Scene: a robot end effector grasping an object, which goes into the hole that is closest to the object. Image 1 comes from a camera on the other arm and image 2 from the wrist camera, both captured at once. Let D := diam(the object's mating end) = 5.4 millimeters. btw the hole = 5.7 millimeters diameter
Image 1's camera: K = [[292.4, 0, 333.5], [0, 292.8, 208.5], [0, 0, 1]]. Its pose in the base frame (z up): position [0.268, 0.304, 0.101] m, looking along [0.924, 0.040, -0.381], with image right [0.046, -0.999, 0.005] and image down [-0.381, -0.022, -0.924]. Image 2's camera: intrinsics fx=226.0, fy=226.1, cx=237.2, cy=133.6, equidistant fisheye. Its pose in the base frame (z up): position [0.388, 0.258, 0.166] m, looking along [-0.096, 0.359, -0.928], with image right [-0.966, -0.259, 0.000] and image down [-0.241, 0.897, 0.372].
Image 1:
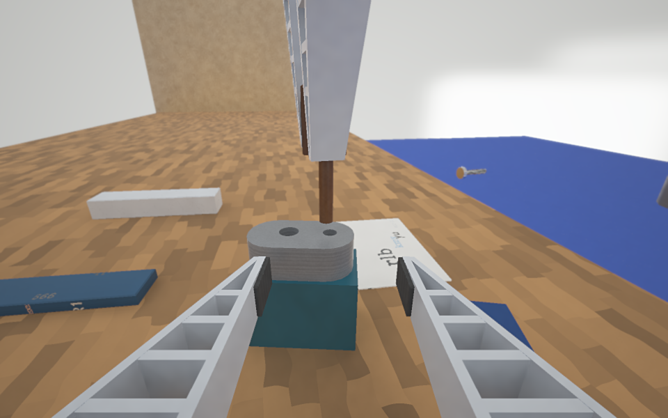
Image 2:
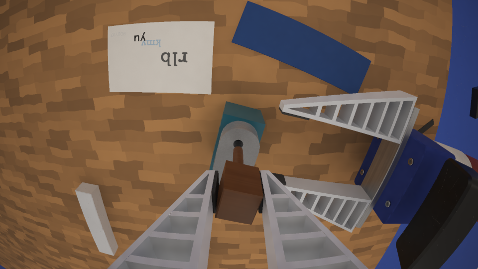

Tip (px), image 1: [326, 220]
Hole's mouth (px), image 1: [329, 232]
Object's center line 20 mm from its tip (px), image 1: [325, 171]
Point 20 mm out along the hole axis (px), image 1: [329, 184]
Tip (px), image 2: [238, 150]
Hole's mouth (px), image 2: [238, 144]
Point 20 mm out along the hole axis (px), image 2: [238, 161]
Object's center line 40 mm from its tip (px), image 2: [238, 193]
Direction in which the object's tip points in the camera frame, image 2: [0.00, -0.37, 0.93]
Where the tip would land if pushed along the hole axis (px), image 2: [238, 146]
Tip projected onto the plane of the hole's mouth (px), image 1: [326, 232]

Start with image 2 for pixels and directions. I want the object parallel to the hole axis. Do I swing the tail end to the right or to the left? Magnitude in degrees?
0°

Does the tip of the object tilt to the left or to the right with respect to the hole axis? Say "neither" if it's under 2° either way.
neither

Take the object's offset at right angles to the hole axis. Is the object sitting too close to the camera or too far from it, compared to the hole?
Too far

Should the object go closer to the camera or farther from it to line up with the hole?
Closer
